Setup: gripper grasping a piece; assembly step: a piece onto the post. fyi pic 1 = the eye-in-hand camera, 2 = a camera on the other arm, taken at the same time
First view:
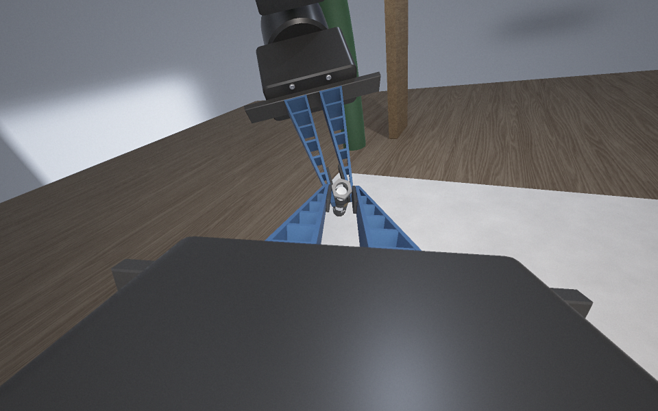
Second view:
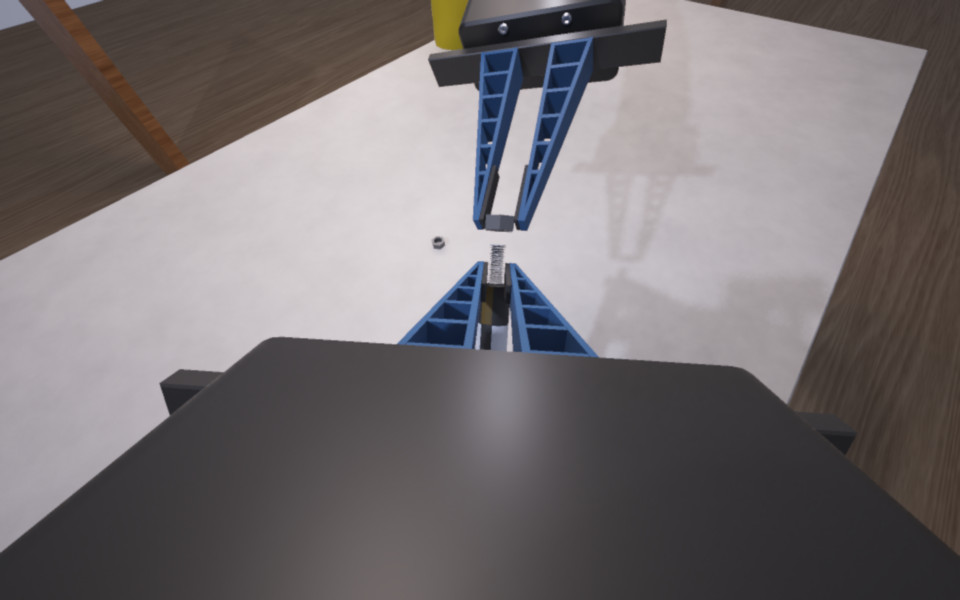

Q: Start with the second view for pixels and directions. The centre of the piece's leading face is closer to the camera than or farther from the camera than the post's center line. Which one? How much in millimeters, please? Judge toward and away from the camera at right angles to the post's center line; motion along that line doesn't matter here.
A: 0.3 mm farther

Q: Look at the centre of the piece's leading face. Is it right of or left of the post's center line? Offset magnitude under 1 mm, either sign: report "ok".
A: ok

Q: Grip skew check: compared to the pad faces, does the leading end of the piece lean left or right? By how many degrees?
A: 0°
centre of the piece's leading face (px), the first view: (341, 190)
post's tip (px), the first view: (341, 191)
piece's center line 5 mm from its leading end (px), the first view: (341, 188)
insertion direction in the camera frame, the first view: [0.04, 0.14, 0.99]
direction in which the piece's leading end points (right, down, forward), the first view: [0.04, 0.14, 0.99]
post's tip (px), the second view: (498, 244)
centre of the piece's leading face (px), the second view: (499, 231)
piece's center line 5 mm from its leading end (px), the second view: (499, 220)
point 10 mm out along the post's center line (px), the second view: (499, 222)
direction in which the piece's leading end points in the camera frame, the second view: [-0.06, 0.99, 0.12]
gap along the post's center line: 6.1 mm
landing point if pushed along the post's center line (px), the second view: (498, 244)
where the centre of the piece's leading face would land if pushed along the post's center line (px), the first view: (341, 192)
